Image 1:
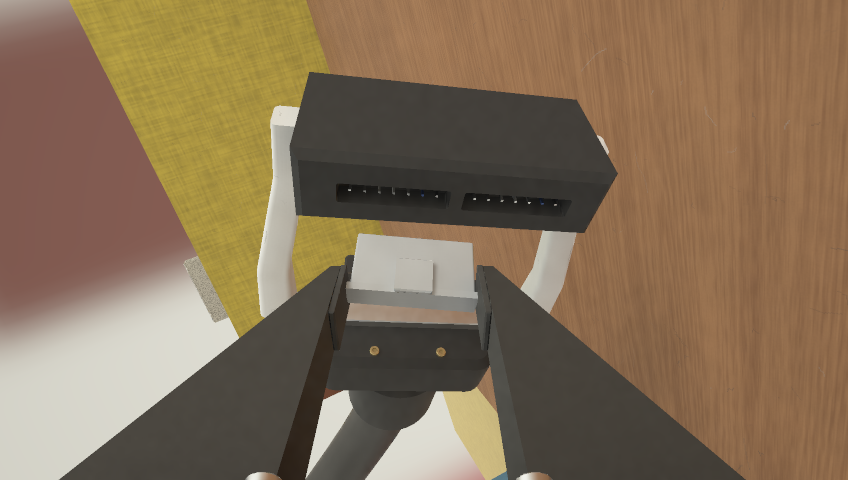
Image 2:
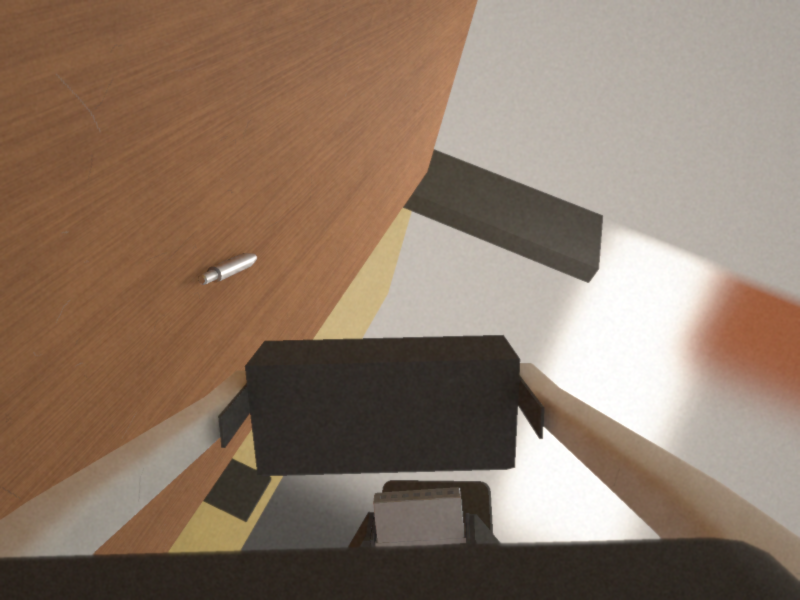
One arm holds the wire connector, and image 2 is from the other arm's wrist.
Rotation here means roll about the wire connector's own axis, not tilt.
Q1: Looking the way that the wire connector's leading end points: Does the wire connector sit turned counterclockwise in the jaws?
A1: No

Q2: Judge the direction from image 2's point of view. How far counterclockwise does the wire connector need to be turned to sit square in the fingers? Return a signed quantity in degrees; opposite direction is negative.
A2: -5.1

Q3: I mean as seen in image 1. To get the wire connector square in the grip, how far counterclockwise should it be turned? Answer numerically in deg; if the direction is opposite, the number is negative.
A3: 5.1

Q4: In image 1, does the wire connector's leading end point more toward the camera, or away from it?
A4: Away

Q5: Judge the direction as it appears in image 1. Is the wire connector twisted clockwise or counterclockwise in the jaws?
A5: Clockwise
